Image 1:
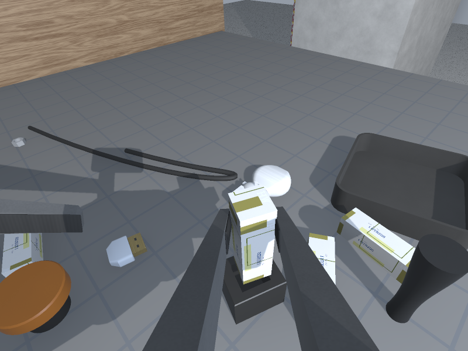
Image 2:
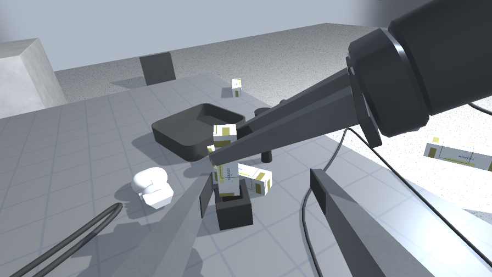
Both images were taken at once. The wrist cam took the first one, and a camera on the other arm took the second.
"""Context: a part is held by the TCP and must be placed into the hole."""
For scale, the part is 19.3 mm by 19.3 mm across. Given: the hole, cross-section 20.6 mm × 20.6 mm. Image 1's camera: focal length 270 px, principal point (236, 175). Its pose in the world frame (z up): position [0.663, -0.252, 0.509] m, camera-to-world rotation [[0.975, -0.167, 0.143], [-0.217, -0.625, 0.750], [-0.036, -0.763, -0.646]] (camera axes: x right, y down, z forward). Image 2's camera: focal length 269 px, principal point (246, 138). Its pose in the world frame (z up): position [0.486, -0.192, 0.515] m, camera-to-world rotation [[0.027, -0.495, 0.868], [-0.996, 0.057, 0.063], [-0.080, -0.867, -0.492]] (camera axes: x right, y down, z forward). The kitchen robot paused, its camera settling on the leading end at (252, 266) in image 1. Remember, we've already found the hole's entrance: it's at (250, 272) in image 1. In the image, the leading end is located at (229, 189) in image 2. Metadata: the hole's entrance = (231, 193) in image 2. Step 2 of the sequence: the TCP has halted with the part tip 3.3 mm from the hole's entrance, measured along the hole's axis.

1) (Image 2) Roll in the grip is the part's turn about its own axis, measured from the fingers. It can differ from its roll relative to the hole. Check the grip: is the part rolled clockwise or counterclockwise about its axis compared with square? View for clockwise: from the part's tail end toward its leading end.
Counterclockwise

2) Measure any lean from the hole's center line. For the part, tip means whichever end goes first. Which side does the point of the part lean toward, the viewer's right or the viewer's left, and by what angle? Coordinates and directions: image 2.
The viewer's left, 3°

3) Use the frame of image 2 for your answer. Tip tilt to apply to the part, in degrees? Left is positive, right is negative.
-3°

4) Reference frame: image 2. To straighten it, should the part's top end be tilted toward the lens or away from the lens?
Away from the lens, 2 degrees.

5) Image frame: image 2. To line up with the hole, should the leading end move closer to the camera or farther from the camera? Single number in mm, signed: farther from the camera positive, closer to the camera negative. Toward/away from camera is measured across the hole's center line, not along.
-2.3

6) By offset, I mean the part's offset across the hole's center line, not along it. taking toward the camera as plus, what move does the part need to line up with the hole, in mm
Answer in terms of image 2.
+2.3 mm

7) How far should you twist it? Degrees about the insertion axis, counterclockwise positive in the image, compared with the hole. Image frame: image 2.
+5

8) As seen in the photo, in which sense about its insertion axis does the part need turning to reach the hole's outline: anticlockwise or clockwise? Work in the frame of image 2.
anticlockwise

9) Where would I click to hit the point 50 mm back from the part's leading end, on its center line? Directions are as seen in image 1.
(251, 221)

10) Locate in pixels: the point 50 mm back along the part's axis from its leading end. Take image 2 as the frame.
(226, 146)

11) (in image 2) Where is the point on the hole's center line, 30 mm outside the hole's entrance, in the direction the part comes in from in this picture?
(228, 168)

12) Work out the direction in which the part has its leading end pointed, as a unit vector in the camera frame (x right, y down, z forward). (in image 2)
[0.03, 0.86, 0.51]

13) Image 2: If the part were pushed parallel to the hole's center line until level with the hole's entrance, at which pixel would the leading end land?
(229, 191)

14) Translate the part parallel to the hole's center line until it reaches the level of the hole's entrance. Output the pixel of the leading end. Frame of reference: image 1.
(252, 269)
